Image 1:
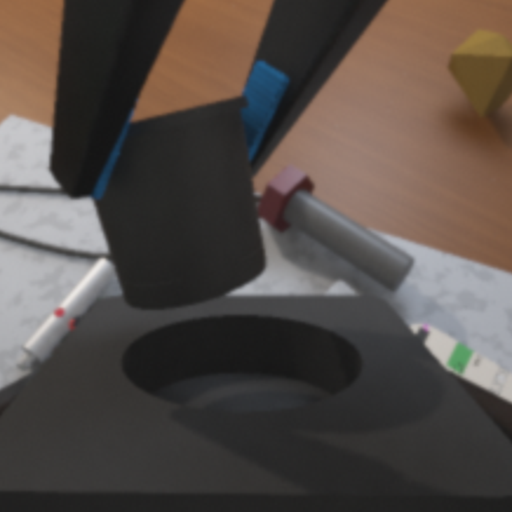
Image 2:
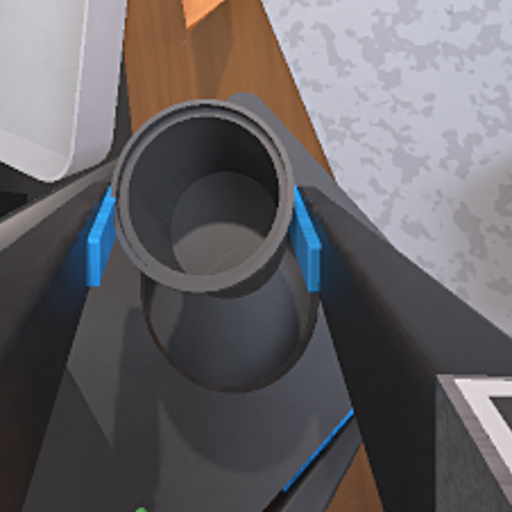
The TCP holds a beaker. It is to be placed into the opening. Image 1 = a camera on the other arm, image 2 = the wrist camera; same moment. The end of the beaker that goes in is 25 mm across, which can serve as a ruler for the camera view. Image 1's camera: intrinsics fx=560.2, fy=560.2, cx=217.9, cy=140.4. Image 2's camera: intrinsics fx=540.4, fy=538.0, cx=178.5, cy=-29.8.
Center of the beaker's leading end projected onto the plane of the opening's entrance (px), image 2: (224, 234)

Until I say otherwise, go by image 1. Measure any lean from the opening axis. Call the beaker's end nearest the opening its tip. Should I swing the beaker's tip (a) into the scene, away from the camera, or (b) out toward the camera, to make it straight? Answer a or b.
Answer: b

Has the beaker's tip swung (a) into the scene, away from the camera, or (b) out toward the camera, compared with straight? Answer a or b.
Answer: a

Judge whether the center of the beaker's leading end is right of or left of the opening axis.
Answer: Left

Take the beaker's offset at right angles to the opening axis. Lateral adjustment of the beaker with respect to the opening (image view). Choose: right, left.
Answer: Right
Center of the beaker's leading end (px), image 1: (195, 278)
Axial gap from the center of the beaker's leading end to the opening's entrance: 11 mm
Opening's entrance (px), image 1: (240, 353)

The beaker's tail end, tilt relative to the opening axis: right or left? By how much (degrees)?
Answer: 13° left

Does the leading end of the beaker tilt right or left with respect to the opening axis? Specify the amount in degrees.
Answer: 13° right
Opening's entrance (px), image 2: (229, 281)
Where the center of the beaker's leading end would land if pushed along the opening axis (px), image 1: (196, 341)
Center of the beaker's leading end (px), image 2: (225, 229)

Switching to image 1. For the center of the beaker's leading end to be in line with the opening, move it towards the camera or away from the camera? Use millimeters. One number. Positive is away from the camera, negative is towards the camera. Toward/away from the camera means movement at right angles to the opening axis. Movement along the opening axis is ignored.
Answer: -5
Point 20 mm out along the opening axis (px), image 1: (239, 230)
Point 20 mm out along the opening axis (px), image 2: (233, 277)
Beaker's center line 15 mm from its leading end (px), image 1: (175, 194)
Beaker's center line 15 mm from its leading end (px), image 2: (213, 208)
